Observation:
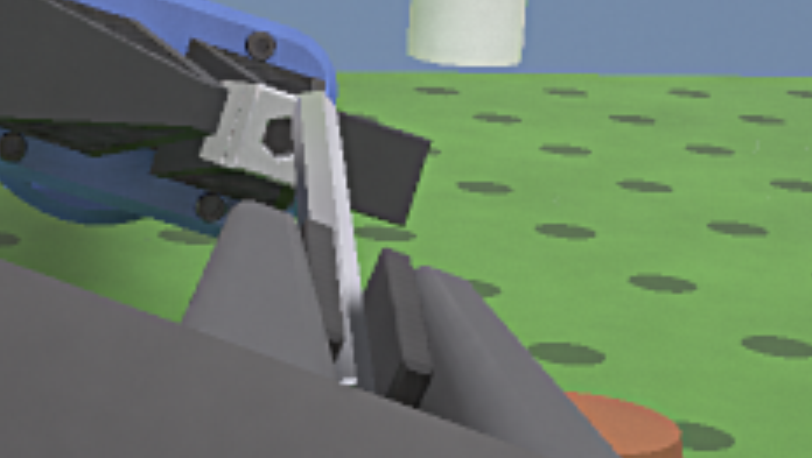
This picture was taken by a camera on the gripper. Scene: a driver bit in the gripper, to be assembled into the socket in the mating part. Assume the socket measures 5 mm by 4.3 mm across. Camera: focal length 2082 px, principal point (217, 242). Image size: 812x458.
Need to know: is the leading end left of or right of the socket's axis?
Right
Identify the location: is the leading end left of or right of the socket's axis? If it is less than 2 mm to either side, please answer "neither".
neither
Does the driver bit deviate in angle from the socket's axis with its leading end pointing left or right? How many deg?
10 degrees right
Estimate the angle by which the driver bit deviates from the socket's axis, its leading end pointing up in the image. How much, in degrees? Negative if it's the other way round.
13
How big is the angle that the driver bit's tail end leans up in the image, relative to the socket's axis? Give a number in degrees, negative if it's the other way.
-13
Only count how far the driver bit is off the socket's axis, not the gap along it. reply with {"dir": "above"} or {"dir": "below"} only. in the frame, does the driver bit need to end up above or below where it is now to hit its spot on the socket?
{"dir": "below"}
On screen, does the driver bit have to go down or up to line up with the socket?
Down
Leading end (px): (313, 110)
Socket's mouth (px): (283, 138)
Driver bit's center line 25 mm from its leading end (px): (320, 179)
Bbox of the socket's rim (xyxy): [262, 117, 304, 159]
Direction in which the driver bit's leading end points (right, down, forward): [0.02, -0.32, 0.95]
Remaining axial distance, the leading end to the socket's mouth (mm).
Hard to tell when looking along the axis: roughly 0 to 18 mm. A look from the side would help.
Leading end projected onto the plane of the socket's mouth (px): (292, 106)
